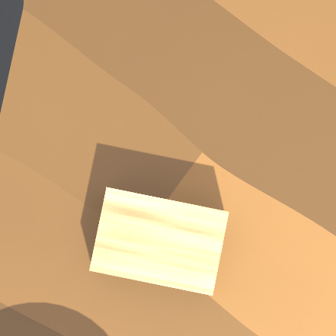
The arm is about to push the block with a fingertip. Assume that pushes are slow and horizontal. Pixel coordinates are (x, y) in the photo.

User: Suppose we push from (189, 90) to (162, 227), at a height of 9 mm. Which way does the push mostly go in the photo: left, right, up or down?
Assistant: down

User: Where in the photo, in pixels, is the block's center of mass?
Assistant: (159, 241)

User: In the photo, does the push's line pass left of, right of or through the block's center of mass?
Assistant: Through it

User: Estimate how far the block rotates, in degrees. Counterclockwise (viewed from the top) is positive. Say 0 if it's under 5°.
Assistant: 0
